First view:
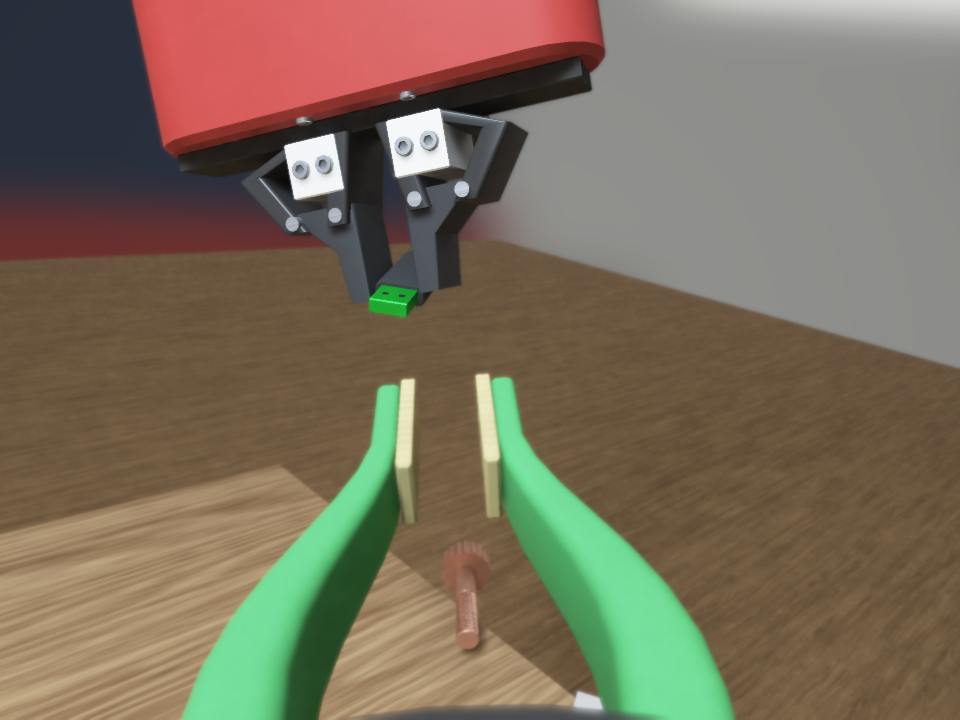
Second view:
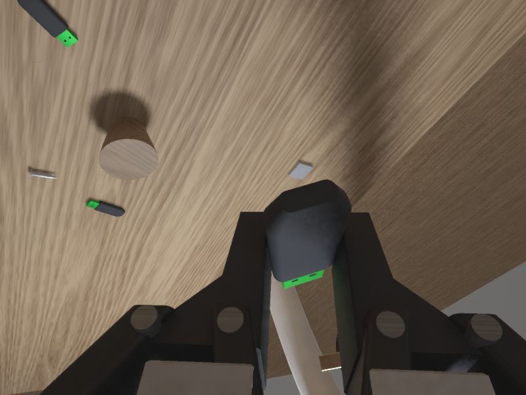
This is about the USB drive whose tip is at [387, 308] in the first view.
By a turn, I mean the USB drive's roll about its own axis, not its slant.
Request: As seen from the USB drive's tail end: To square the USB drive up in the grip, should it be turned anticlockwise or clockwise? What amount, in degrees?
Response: clockwise, 19°
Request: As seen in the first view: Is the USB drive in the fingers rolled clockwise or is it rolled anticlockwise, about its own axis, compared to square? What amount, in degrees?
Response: clockwise, 19°
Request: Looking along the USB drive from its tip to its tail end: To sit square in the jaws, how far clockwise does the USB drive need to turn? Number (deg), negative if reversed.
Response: -19
